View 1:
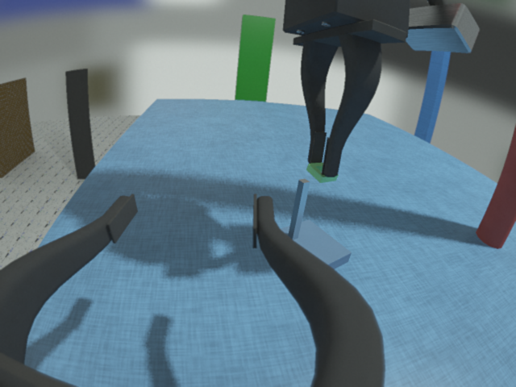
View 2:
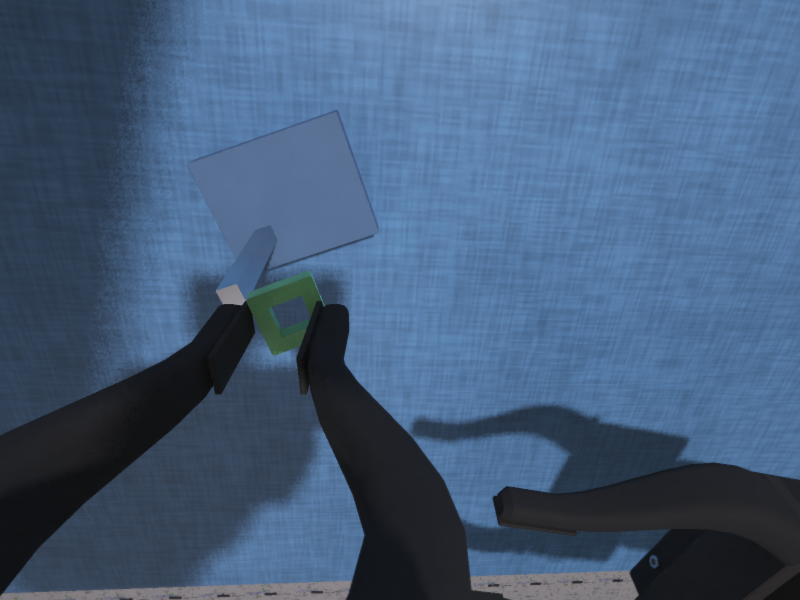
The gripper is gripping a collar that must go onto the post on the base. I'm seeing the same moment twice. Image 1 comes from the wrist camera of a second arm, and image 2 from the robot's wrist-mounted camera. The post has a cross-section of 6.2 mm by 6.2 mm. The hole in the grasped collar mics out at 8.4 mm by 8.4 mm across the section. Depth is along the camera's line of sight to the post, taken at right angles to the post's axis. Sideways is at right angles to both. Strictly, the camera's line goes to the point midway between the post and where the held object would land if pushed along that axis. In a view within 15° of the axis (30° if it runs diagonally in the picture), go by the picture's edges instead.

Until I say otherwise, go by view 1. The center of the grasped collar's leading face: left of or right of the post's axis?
Right
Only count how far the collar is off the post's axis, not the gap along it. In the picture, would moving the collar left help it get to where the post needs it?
Yes
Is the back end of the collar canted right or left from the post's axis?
Right
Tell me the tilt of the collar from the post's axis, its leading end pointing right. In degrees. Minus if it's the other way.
-9
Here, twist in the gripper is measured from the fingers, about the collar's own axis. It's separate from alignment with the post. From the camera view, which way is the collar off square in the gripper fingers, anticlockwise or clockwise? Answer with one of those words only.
anticlockwise
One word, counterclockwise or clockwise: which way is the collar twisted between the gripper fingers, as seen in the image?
counterclockwise
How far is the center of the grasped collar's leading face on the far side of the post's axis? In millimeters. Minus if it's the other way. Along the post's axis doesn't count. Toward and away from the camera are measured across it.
-14.7
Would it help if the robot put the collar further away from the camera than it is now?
Yes
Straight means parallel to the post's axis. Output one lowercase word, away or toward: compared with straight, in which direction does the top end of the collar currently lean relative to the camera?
toward
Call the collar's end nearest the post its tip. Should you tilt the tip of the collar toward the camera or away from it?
toward
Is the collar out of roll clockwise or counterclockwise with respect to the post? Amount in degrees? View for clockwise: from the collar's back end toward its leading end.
Clockwise, 1°
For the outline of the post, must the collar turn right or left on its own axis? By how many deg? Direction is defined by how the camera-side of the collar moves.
Right, 1°
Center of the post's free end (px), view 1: (304, 180)
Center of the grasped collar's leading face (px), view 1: (321, 175)
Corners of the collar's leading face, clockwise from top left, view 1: (305, 169), (322, 168), (336, 181), (320, 183)
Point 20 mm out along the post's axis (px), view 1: (309, 155)
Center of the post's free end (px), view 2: (231, 297)
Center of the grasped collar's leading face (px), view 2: (291, 309)
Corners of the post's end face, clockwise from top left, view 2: (215, 290), (236, 283), (246, 303), (226, 309)
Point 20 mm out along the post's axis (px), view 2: (210, 334)
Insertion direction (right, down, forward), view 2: [-0.08, -0.45, 0.89]
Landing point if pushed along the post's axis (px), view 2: (297, 287)
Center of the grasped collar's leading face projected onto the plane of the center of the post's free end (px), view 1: (317, 192)
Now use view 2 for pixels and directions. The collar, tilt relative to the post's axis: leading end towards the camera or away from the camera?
Away
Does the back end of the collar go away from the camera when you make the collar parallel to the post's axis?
Yes
